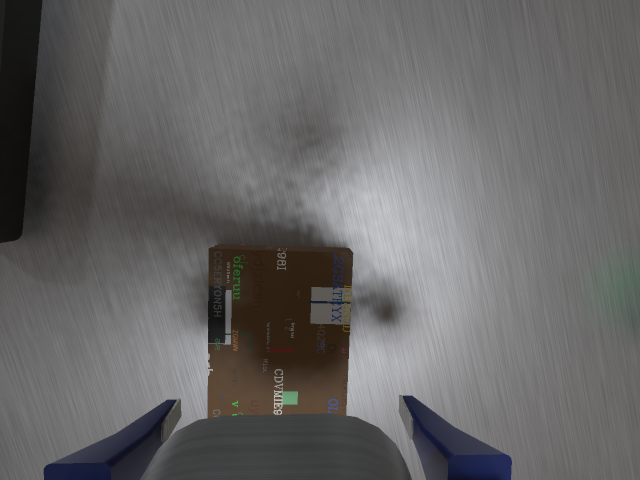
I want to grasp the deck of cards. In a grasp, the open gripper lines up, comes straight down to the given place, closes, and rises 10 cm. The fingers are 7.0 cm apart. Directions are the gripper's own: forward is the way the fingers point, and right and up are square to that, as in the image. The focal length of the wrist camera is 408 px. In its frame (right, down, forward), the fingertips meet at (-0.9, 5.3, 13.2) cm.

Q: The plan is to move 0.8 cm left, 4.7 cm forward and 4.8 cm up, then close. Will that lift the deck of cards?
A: No

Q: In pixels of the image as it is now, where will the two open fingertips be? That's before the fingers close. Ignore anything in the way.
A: (191, 241) and (357, 240)

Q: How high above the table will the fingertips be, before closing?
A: 0.6 cm
